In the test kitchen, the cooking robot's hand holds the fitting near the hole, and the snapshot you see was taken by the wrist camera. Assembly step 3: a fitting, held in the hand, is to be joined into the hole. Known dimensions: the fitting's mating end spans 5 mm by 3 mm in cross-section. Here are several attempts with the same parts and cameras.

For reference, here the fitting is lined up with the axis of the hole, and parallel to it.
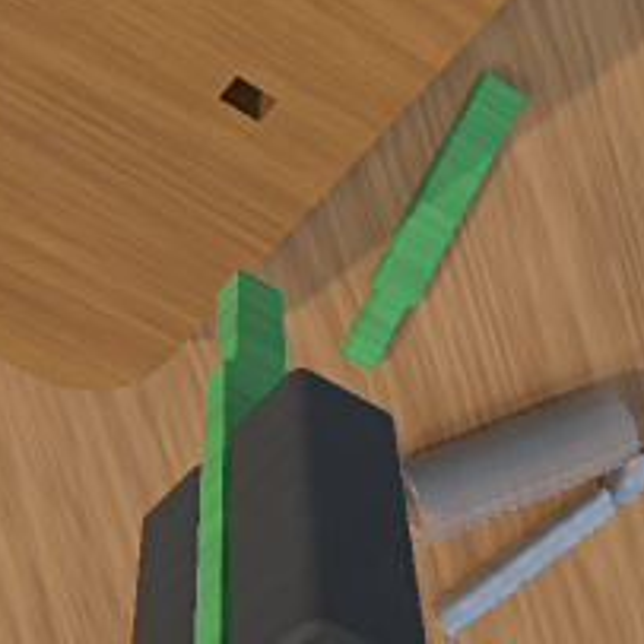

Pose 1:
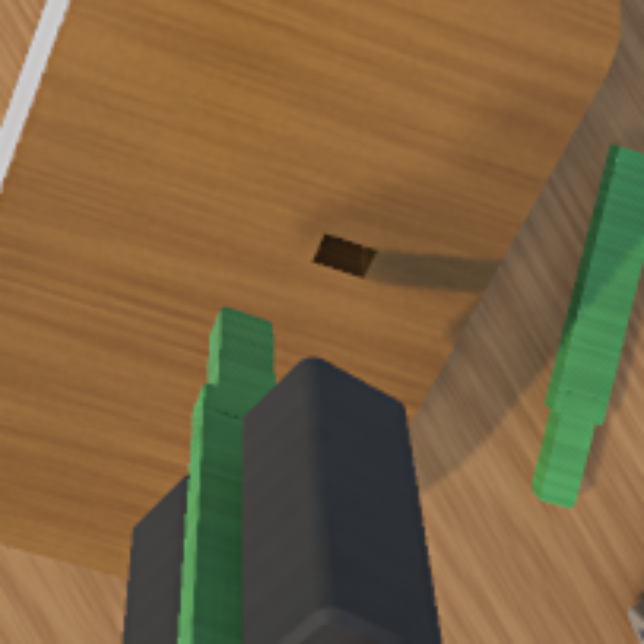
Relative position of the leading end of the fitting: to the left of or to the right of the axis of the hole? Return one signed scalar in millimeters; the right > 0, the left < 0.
-10.2
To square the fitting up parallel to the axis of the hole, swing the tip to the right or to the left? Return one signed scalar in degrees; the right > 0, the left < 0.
0.3
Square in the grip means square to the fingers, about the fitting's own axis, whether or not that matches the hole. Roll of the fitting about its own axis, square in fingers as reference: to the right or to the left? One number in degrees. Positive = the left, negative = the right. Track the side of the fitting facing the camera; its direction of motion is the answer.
16.0
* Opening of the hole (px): [344, 256]

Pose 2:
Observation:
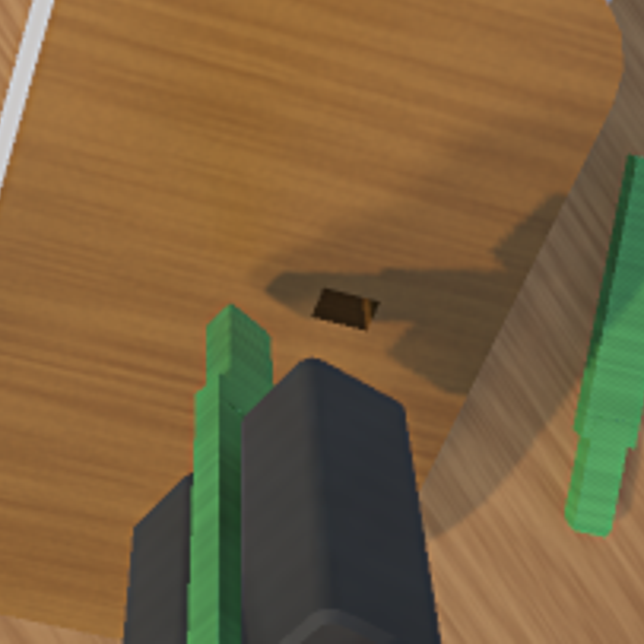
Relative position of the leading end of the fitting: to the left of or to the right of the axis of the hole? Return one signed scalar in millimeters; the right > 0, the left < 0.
-10.0
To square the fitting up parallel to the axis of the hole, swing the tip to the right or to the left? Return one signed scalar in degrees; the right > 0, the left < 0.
1.1
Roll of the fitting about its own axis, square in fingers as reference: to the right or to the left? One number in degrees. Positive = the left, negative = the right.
-6.7
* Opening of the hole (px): [345, 309]

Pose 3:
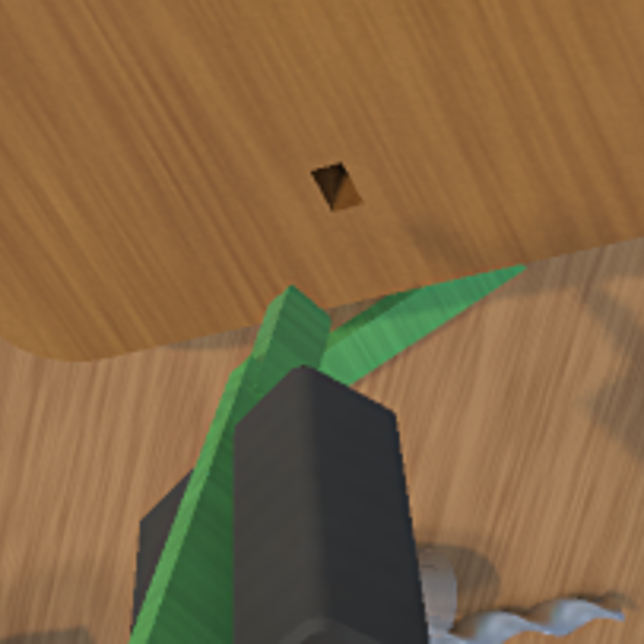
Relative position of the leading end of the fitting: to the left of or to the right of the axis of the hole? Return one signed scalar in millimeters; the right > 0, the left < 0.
-1.3
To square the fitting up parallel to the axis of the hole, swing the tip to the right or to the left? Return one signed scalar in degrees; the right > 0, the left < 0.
-4.4
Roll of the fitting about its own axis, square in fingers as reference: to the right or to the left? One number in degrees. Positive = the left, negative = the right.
-1.1
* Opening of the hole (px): [337, 187]

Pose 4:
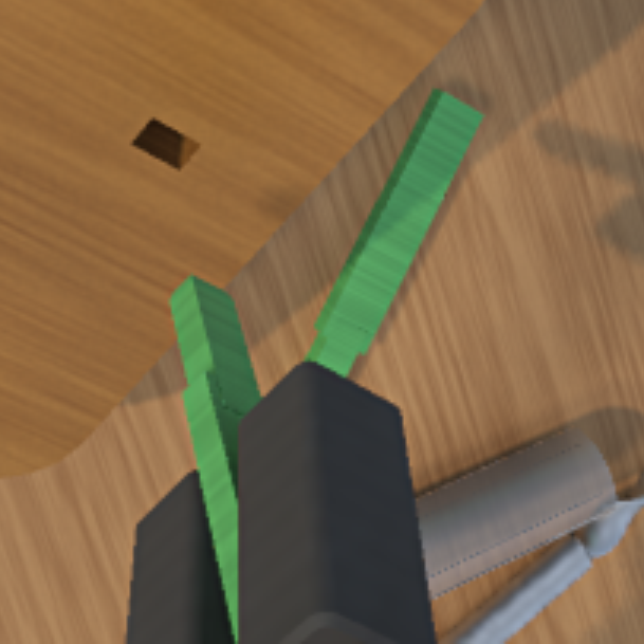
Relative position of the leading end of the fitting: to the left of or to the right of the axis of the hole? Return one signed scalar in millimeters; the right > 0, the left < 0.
2.9
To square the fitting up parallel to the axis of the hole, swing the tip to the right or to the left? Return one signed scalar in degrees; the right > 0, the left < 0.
10.2
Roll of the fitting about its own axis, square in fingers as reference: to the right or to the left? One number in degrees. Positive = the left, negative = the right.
-7.4
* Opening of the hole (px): [166, 144]

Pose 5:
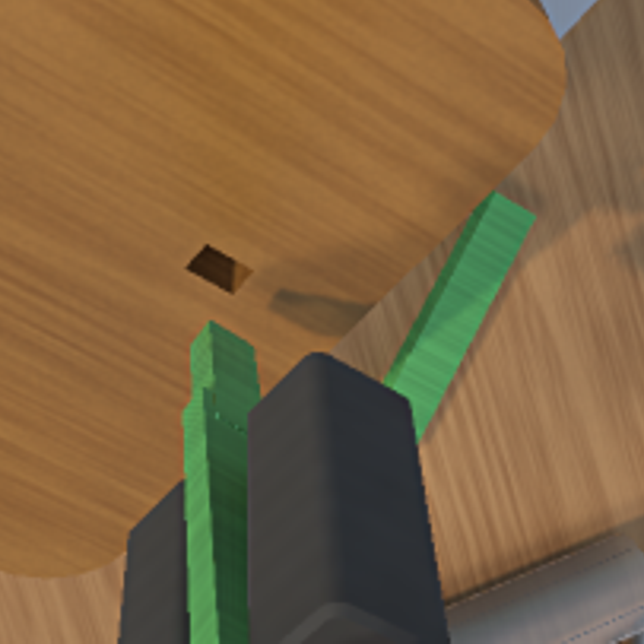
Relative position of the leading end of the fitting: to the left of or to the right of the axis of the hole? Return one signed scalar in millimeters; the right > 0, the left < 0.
0.3
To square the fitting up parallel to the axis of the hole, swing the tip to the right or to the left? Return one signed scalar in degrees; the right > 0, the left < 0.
3.8
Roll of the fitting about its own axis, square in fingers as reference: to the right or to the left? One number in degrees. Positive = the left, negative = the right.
0.5
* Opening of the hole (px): [219, 269]

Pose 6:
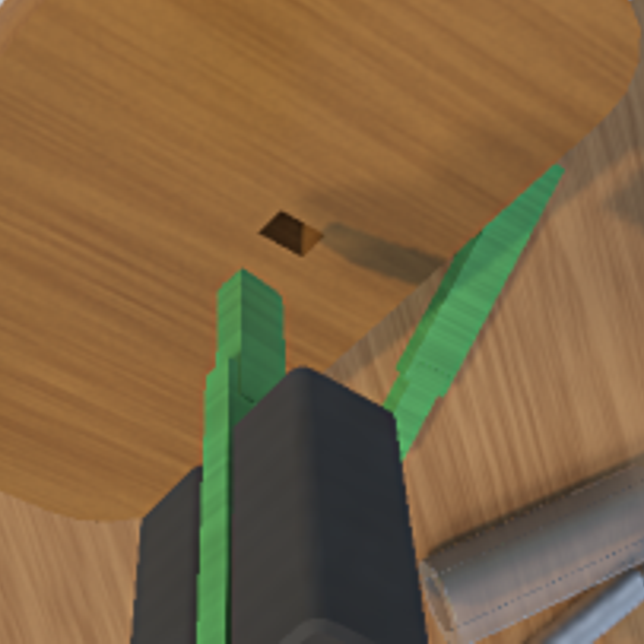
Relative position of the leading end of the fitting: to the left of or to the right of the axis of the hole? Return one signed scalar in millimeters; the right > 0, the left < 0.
-4.2
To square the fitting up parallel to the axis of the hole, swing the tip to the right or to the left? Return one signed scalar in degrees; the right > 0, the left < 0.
-1.5
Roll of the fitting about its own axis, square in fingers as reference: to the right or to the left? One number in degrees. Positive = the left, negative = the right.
-5.4
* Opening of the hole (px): [292, 234]

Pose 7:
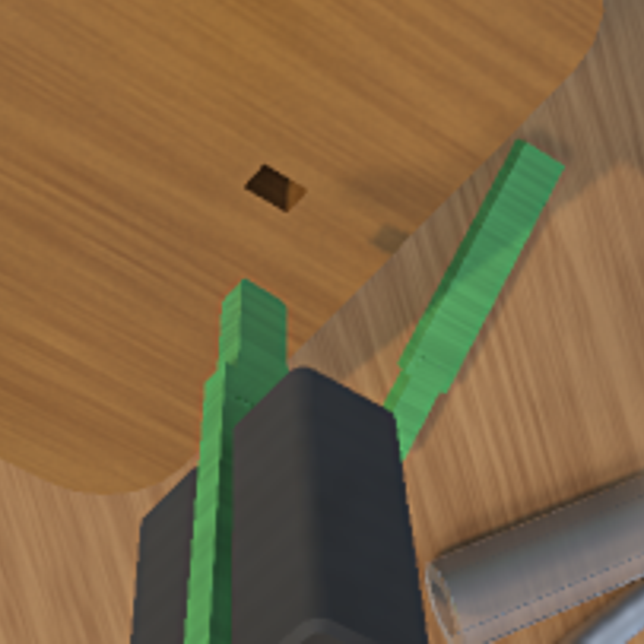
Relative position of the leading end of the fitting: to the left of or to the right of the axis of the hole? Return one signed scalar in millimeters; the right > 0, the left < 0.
-2.2
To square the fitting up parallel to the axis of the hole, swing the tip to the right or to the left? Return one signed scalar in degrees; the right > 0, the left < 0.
-1.4
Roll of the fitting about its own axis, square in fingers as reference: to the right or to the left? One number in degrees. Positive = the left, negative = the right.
0.0
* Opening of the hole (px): [275, 188]
